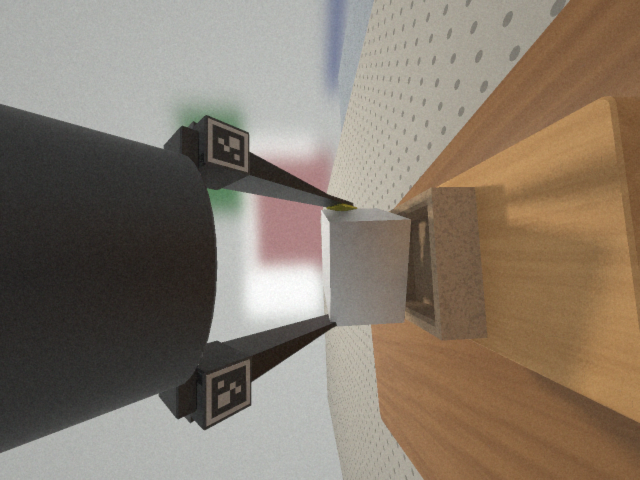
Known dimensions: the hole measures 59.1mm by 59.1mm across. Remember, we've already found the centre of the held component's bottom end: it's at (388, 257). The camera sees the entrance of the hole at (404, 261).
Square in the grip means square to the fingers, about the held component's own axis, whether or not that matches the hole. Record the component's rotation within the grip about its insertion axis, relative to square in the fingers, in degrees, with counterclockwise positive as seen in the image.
-18°
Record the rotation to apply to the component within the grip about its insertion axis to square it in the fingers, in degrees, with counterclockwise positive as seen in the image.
+18°
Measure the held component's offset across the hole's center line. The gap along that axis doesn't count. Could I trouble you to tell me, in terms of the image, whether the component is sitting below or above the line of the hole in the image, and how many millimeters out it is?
Above, 2.8 mm
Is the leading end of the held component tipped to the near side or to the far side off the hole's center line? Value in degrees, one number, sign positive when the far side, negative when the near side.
-1
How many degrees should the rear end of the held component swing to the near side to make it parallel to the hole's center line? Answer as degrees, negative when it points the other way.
1
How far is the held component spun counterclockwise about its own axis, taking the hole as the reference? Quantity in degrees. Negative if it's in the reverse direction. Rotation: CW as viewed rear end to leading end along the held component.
-18
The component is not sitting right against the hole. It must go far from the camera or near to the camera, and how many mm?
Near to the camera, by 5.7 mm.
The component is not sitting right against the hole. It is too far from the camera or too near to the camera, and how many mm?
Too far from the camera, by 5.7 mm.
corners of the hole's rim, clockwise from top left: (386, 221), (425, 204), (433, 321), (390, 300)
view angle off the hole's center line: 67°
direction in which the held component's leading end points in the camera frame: [1.00, -0.04, 0.06]
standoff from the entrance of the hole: 7.8 mm
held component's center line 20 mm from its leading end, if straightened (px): (358, 258)
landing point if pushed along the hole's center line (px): (400, 257)
